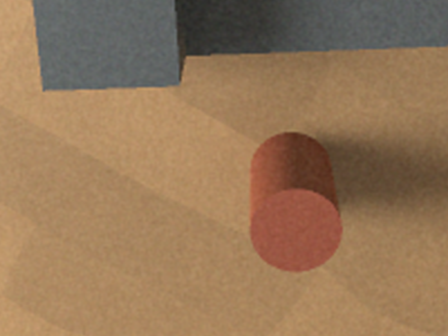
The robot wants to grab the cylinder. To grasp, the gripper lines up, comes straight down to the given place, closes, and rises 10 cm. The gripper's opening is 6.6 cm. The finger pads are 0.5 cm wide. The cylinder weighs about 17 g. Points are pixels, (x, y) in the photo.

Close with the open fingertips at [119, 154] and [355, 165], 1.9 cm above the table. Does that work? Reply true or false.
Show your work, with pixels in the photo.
Way in: clear.
The fingers overlap it by 2.2 cm from their tips.
They meet a corner or a slope.
That's too steep for friction to hold.
Answer: false
